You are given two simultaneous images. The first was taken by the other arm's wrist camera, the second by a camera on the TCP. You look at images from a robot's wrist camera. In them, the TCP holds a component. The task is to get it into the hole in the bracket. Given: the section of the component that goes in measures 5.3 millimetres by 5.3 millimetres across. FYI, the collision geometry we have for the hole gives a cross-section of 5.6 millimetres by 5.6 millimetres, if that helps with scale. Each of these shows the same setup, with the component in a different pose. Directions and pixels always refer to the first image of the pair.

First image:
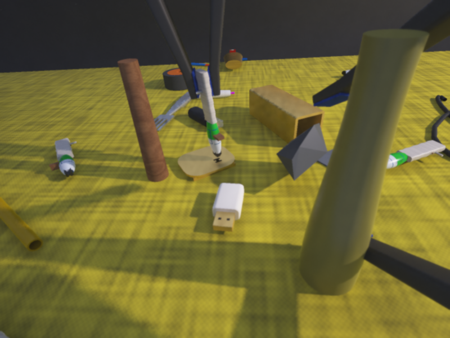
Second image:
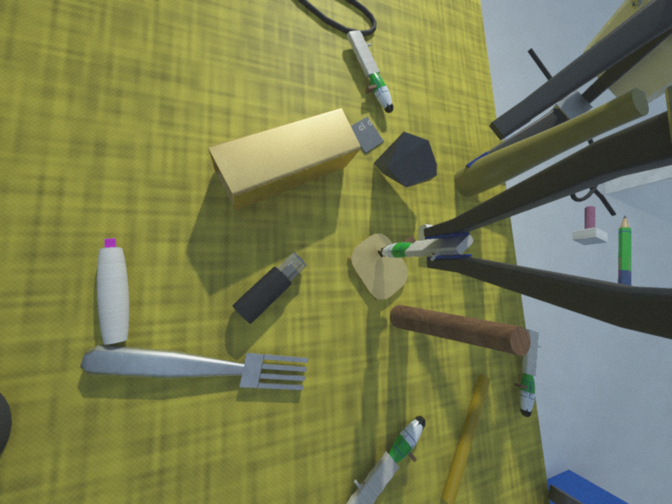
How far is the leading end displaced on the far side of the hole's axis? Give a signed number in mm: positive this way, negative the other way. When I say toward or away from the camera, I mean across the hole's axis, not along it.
1

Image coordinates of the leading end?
(217, 156)

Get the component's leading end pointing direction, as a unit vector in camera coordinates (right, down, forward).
[0.14, 0.78, 0.61]

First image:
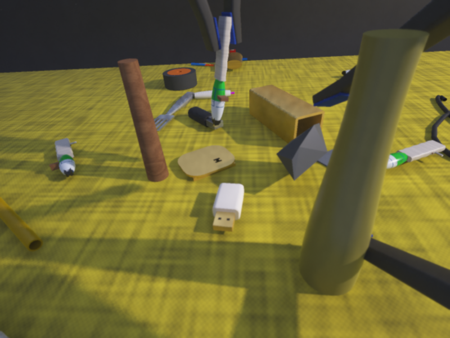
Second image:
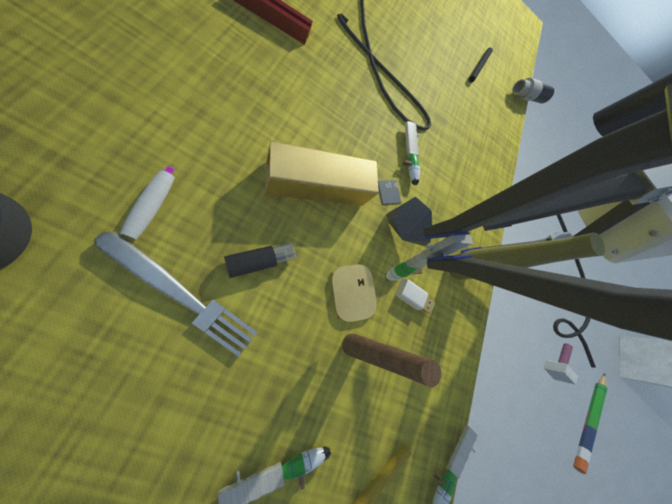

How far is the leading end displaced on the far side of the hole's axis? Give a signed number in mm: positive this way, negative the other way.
-3

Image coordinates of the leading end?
(215, 124)

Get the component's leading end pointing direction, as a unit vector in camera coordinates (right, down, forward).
[-0.10, 0.86, 0.50]

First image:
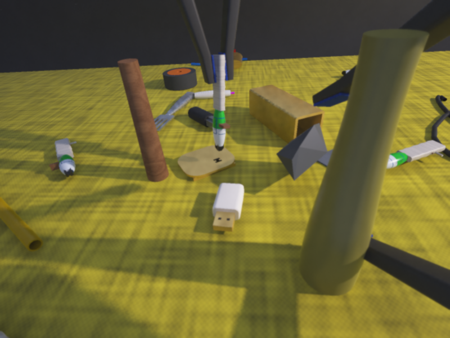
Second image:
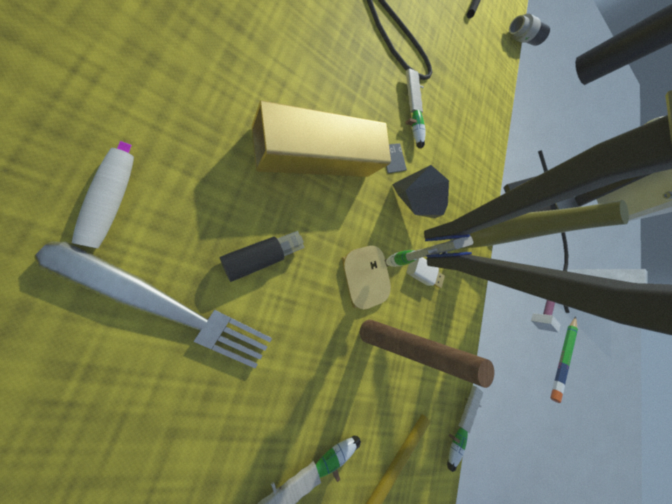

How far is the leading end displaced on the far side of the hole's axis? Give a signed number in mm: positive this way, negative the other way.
-3

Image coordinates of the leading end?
(219, 150)

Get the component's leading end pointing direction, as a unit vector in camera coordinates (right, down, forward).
[0.00, 0.90, 0.43]

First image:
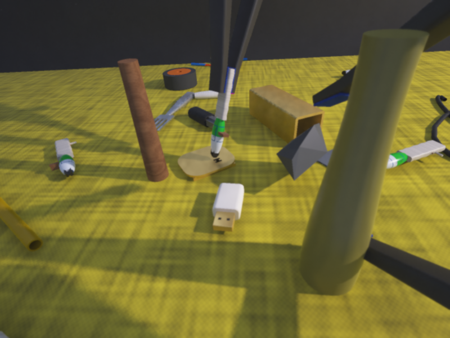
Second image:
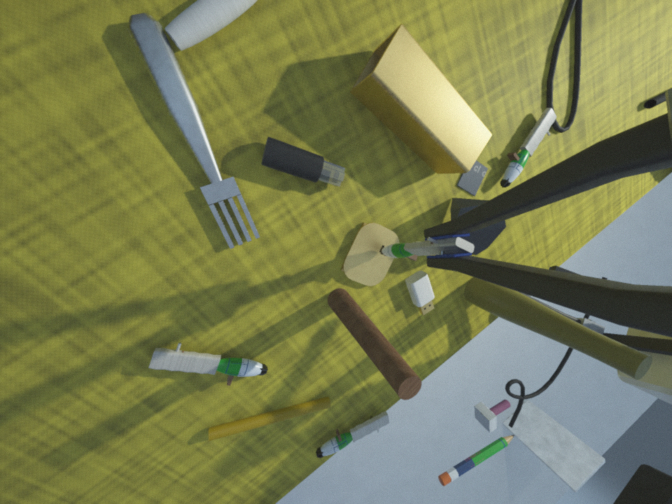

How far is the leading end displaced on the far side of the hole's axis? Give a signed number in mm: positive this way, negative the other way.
1

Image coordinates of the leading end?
(214, 157)

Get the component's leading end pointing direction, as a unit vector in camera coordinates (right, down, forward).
[-0.16, 0.91, 0.38]

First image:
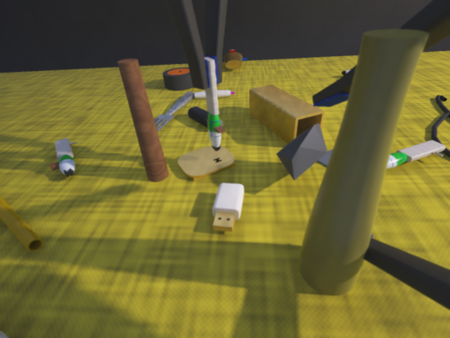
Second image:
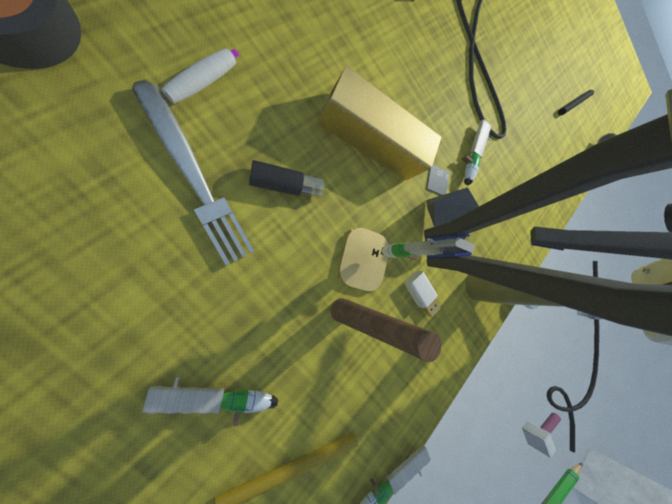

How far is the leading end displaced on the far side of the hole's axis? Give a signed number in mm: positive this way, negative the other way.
0

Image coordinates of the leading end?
(216, 150)

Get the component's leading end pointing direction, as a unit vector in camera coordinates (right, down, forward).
[0.06, 0.81, 0.58]
